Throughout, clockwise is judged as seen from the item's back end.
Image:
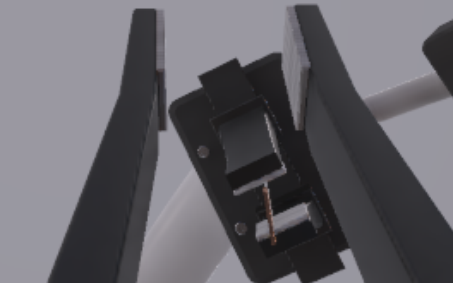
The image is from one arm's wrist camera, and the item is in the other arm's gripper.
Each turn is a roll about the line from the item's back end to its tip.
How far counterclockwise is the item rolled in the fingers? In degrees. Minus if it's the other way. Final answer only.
18

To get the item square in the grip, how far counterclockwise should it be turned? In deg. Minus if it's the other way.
-18
